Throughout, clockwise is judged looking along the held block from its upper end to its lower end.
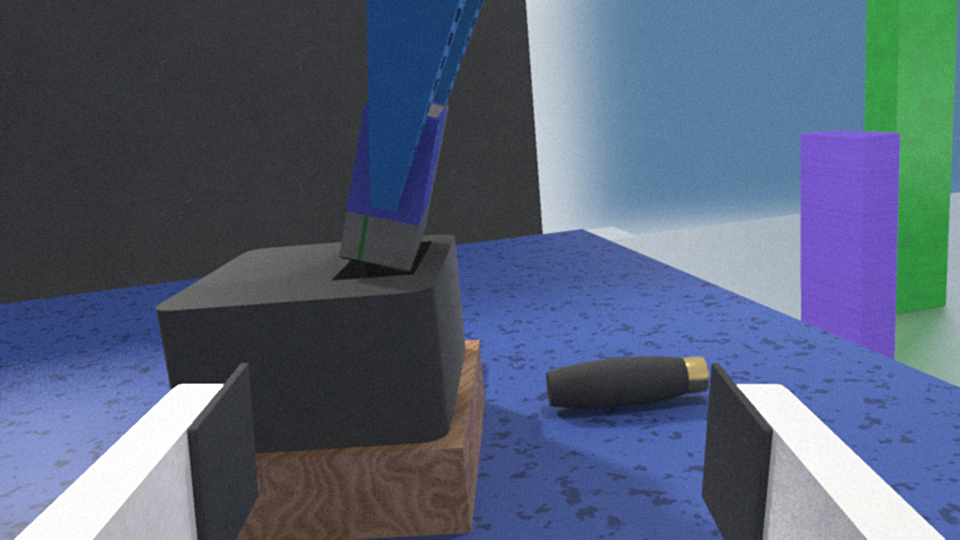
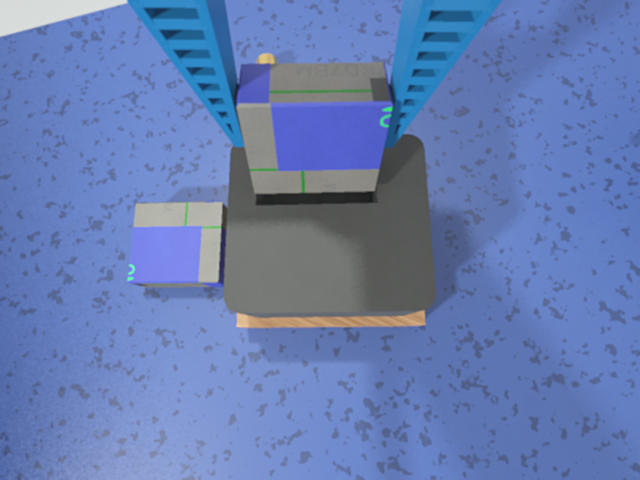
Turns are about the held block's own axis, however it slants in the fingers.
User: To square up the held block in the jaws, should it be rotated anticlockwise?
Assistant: no
